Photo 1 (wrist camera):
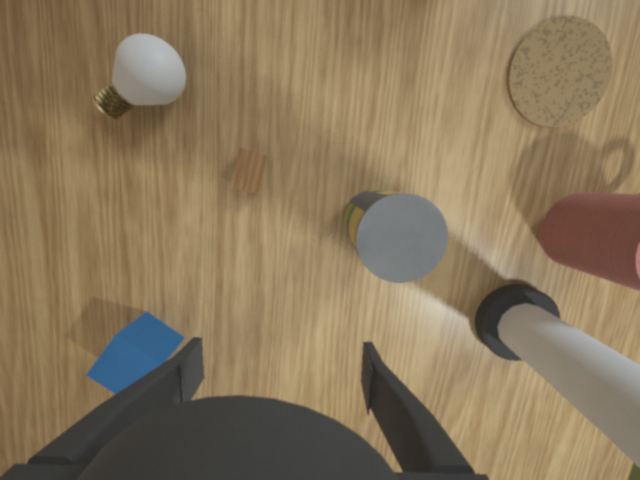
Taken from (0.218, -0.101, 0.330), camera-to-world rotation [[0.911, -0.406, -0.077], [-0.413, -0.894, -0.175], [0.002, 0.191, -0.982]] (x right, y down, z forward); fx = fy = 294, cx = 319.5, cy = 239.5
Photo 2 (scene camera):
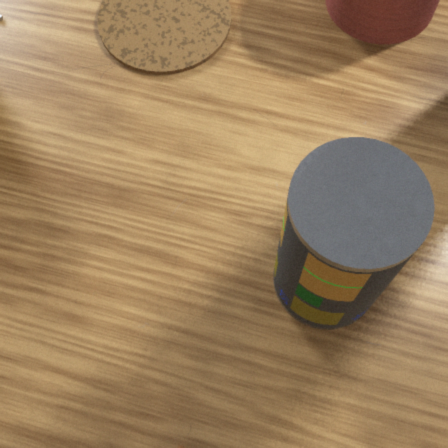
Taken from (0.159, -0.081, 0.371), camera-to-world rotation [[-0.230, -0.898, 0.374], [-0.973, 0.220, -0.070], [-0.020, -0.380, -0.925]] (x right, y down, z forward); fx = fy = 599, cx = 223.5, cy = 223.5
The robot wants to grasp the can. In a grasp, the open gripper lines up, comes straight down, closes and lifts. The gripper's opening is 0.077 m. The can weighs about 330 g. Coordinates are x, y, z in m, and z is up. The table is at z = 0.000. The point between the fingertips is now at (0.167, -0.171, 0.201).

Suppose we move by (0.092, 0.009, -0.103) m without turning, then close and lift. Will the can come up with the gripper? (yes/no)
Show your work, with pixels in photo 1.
Open fingertips: (349, 229) and (444, 232)
Their height above the table: 0.097 m
Way in: clear.
The fingers overlap it by 0.025 m from their tips.
Width at the pads: 0.065 m
Once gripped, the pads press on it head-on.
Weight: about 330 g
Center of mass: (383, 226), 0.002 m horizontally from the middle of where it's gripped
The pads can hold that.
Answer: yes

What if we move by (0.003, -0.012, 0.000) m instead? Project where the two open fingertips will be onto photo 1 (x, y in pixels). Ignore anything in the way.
(221, 375) and (377, 379)

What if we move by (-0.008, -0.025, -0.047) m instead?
(238, 352) and (354, 355)

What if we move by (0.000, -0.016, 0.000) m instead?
(219, 384) and (374, 388)

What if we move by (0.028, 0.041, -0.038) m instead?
(237, 243) and (369, 247)

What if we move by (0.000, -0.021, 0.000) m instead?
(224, 393) and (378, 397)

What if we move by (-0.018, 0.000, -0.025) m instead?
(192, 344) and (326, 347)

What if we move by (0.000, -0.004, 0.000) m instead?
(207, 365) and (365, 369)

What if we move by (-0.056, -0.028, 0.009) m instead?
(122, 460) and (280, 463)
